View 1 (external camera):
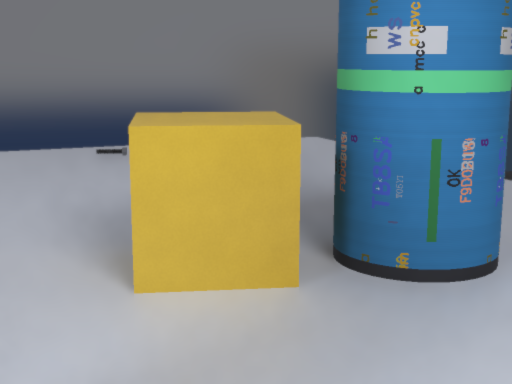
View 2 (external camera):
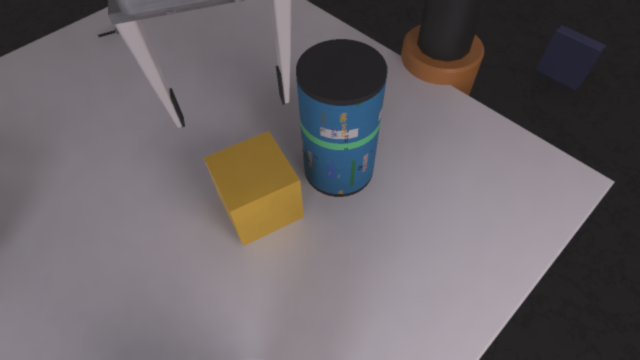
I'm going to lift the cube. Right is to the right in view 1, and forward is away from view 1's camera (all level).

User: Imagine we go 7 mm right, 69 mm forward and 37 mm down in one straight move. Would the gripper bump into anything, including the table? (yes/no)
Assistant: no
